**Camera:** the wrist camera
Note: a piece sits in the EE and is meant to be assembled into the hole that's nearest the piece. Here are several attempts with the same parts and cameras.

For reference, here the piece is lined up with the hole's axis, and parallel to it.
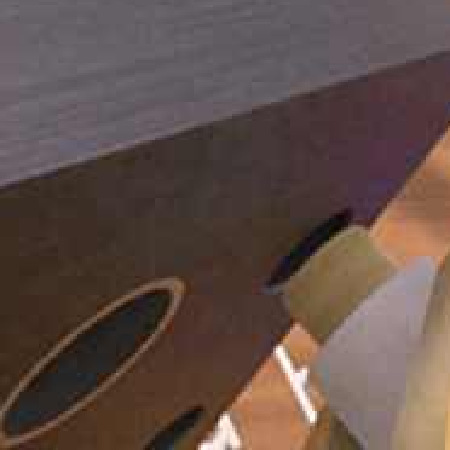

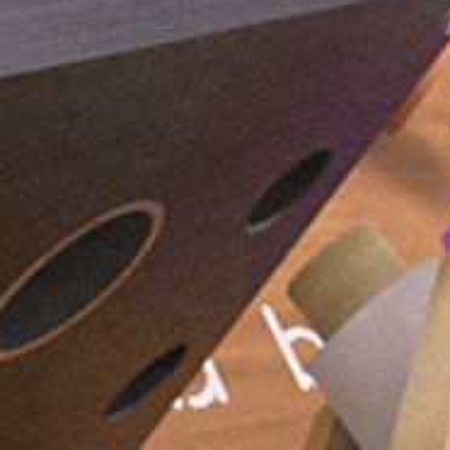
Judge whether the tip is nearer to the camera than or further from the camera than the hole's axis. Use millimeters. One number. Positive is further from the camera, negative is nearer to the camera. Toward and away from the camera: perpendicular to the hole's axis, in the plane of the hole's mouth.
-2.4
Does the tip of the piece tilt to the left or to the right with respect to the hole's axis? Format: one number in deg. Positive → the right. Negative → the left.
+4
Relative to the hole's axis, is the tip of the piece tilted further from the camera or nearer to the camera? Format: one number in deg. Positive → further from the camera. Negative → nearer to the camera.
-3
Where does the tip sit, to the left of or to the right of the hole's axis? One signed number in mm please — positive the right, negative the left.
-1.6
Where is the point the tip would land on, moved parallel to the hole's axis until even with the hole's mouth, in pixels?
[275, 196]

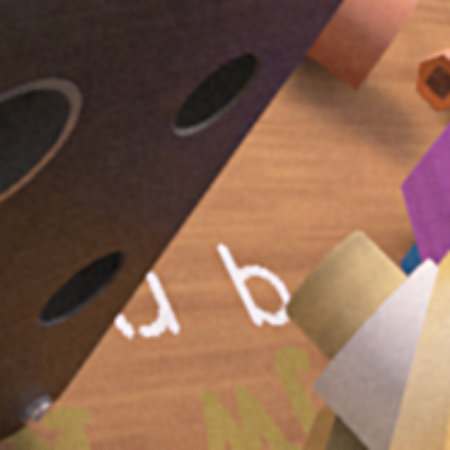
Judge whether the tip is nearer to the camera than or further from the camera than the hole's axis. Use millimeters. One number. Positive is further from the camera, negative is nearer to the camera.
-0.7
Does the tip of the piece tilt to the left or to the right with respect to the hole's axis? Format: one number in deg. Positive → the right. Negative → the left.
-3
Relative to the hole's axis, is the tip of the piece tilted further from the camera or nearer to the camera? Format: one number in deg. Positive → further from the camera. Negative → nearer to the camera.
-6
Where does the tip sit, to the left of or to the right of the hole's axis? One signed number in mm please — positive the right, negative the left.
-4.1
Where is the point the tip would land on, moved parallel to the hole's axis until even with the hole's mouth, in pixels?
[188, 117]

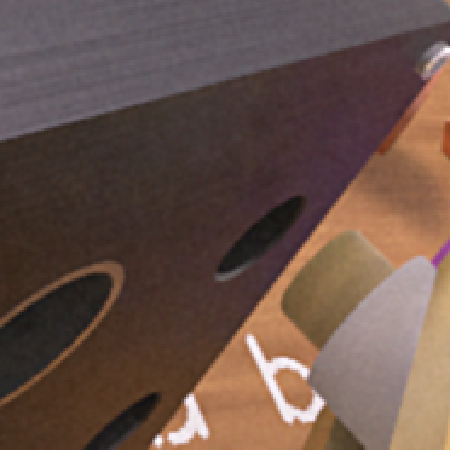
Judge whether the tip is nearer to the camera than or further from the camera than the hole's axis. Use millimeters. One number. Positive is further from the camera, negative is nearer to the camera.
+0.8
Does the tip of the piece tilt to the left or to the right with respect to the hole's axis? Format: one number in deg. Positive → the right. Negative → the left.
-3
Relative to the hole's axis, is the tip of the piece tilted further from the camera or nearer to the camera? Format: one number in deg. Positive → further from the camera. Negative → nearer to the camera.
+1
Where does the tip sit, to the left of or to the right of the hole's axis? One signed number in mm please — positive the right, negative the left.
+2.3
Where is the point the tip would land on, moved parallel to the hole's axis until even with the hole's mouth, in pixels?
[279, 224]

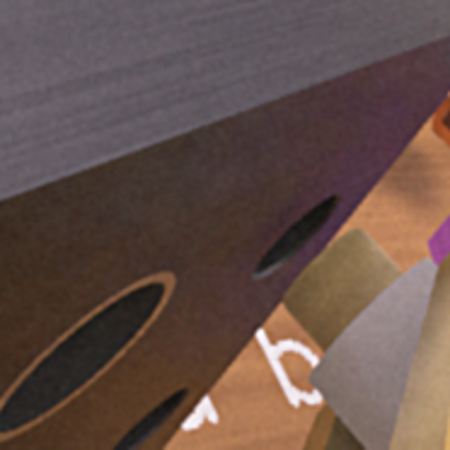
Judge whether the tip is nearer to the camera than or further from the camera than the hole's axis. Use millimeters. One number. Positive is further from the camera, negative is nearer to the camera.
0.0
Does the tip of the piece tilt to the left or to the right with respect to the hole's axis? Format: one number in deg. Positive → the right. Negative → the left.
0
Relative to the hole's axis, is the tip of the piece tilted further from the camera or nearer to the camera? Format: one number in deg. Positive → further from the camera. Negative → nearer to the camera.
0
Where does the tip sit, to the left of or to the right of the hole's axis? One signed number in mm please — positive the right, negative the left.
-0.1
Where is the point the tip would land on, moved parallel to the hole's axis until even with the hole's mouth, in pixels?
[297, 237]

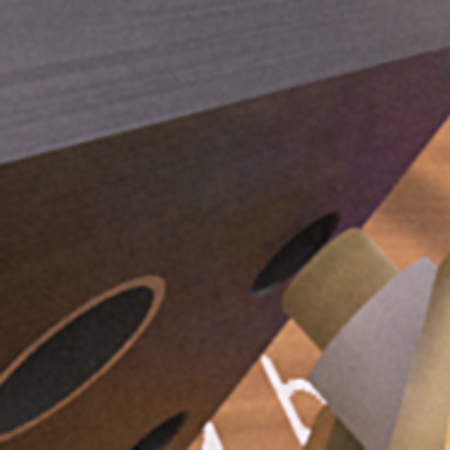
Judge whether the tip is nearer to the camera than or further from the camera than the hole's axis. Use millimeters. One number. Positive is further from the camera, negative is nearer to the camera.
+1.3
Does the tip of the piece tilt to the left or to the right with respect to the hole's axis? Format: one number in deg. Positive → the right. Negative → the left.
-2
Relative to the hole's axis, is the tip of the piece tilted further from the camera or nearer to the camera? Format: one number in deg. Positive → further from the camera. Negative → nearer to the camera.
-1
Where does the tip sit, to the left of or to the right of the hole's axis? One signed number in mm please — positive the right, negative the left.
+1.0
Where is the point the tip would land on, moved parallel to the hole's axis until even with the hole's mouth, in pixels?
[305, 249]

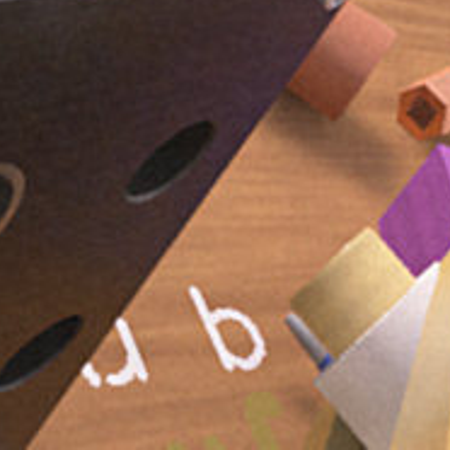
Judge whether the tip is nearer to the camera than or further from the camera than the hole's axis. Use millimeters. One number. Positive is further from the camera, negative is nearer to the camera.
-3.3
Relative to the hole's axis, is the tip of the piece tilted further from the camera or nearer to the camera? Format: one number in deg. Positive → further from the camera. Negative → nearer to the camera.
-11
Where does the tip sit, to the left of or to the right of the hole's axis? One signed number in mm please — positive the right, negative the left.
+5.2
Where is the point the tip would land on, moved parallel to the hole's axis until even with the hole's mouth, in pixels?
[202, 121]

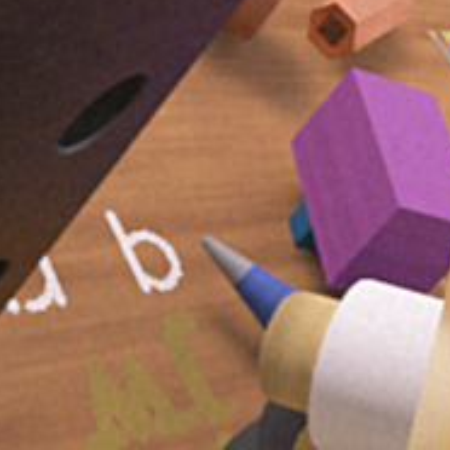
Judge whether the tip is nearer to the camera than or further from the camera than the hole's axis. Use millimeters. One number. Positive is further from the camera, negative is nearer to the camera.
+2.4
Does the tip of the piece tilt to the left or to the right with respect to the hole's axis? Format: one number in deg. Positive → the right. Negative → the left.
-28
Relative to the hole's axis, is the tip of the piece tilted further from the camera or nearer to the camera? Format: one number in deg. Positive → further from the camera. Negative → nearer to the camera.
+21
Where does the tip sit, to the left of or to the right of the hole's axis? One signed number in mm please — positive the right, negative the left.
-1.7
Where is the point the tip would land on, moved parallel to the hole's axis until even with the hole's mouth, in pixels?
[96, 128]
